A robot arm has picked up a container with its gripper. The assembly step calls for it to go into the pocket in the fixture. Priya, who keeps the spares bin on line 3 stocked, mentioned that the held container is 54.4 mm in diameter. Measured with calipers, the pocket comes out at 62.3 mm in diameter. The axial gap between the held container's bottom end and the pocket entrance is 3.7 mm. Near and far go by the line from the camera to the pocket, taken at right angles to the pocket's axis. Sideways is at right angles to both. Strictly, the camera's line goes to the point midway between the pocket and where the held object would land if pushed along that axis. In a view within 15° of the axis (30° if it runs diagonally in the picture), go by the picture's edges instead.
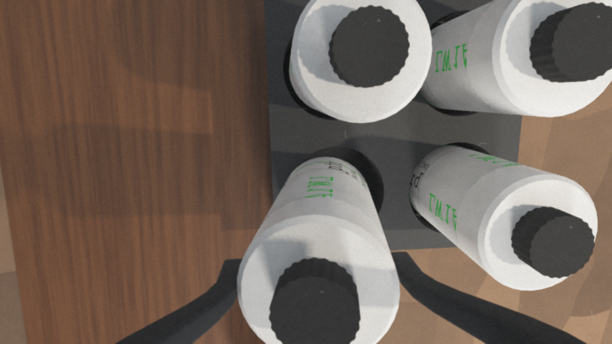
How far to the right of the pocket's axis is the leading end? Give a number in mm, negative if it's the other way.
-7
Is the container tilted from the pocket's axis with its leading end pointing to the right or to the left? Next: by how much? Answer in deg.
Right, 8 degrees
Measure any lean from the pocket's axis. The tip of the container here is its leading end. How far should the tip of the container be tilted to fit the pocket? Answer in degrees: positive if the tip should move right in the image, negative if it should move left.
-8°
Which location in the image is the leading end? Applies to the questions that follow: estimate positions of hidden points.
x=325, y=198
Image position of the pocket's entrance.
x=336, y=194
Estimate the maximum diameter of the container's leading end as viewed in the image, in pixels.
80 px
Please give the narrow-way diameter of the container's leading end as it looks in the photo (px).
76 px
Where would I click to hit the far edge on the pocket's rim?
x=354, y=235
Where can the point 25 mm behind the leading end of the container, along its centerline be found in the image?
x=324, y=211
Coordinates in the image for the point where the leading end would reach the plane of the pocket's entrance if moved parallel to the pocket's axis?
x=325, y=197
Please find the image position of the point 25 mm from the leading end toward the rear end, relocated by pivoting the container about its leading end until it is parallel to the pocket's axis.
x=331, y=211
